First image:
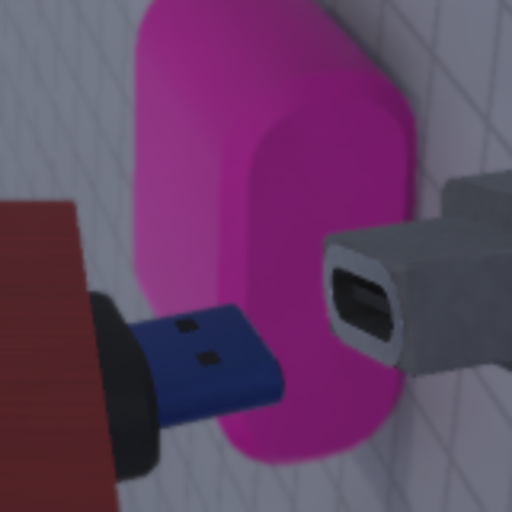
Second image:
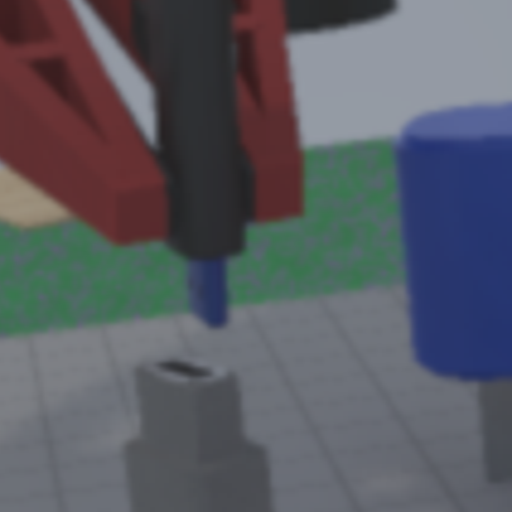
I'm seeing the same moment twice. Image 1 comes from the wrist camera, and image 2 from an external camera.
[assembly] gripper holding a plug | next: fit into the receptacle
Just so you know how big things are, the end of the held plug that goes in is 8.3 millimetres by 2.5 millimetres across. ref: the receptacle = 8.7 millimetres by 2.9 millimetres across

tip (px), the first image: [259, 351]

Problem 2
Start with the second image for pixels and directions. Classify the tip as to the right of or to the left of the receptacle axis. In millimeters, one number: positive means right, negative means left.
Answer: 2.9
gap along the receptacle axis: 5.1 mm

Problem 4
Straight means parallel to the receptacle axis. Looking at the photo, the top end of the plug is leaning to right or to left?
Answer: right

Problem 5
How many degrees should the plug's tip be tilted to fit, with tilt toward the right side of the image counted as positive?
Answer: 3°
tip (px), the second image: [209, 319]
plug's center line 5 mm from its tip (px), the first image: [167, 370]
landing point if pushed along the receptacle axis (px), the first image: [350, 336]
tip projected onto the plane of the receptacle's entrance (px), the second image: [214, 368]
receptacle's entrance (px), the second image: [184, 369]

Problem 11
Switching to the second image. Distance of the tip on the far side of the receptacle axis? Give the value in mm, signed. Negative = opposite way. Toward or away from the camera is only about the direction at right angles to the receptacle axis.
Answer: -0.9

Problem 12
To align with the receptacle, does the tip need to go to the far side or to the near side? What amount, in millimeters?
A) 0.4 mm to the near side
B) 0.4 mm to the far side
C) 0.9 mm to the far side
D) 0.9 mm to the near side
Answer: C
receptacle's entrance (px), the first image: [361, 303]

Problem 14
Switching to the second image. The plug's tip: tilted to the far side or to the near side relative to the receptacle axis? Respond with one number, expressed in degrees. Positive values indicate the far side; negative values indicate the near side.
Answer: -1
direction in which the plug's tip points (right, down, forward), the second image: [0.04, 0.96, 0.27]

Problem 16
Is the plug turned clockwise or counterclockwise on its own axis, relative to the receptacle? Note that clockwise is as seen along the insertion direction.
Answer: clockwise
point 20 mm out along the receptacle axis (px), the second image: [161, 170]
